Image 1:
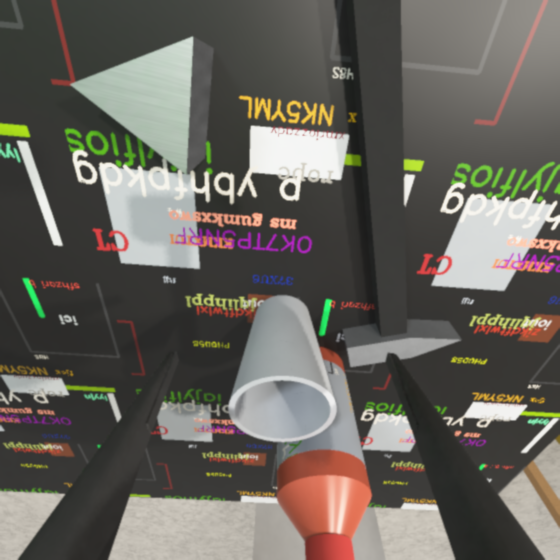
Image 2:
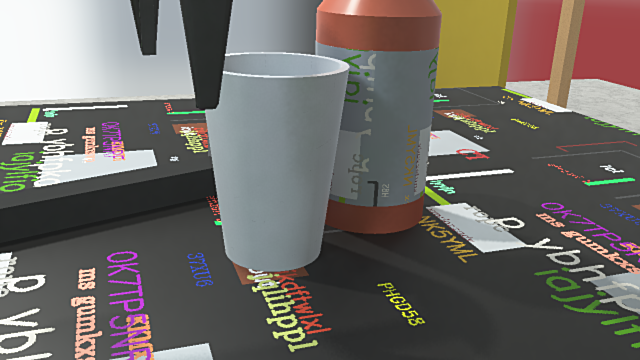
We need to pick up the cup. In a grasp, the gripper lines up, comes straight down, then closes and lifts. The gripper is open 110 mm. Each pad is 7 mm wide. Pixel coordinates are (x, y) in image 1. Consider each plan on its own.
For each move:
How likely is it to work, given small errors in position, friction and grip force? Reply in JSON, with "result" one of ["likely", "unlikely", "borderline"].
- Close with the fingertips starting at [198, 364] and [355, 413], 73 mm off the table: {"result": "likely"}
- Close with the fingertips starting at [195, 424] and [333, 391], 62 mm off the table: {"result": "unlikely"}
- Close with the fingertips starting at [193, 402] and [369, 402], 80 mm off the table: {"result": "likely"}
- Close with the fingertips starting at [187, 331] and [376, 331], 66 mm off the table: {"result": "unlikely"}
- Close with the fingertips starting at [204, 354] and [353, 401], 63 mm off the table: {"result": "likely"}
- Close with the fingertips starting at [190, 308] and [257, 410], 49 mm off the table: {"result": "unlikely"}
